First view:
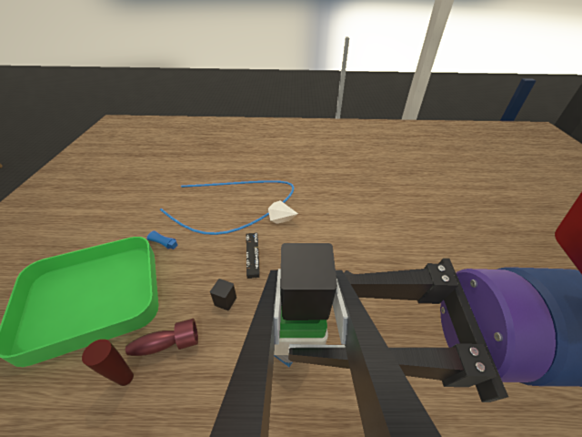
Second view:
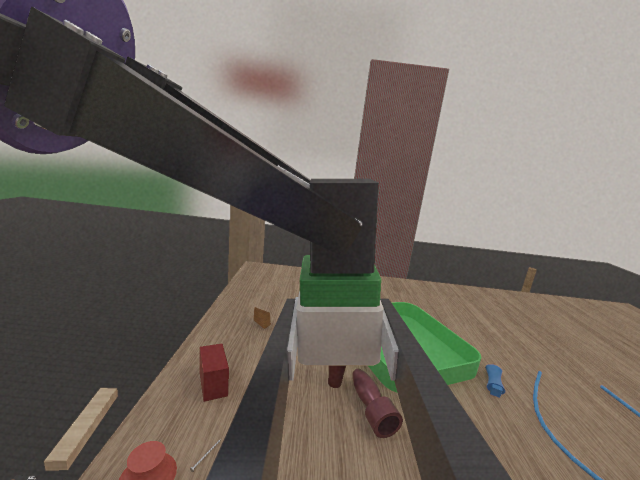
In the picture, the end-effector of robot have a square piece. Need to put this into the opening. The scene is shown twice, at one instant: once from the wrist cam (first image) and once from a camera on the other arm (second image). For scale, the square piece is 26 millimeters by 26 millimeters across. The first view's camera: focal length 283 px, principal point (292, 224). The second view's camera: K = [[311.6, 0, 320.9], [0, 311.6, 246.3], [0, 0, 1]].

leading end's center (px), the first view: (305, 298)
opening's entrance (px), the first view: (296, 301)
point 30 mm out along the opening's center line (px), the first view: (297, 275)
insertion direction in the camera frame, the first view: [0.00, 0.65, 0.76]
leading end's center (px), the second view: (340, 262)
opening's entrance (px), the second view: (338, 266)
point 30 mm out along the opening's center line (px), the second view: (339, 200)
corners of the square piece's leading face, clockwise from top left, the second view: (312, 253), (366, 253), (375, 273), (310, 273)
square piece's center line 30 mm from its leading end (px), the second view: (341, 194)
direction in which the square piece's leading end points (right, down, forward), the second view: [0.00, 0.96, 0.28]
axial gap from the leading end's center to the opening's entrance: 3 mm
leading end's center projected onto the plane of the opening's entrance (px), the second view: (340, 269)
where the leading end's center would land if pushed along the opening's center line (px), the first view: (304, 300)
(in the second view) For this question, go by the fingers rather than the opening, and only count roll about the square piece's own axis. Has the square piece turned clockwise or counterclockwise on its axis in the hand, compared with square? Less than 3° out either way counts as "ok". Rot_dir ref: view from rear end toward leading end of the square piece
ok
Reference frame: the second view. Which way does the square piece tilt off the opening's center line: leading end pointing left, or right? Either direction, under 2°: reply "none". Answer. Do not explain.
none
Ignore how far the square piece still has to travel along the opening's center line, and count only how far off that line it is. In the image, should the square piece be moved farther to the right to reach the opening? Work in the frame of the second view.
No
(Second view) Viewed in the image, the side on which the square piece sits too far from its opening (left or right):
Right
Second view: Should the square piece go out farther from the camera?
Yes
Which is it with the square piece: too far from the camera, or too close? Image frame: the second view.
Too close to the camera, 5 mm.
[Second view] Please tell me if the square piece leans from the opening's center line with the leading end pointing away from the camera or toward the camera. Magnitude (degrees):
0°
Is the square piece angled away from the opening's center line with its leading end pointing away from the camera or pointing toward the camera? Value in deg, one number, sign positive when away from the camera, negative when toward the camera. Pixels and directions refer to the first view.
0
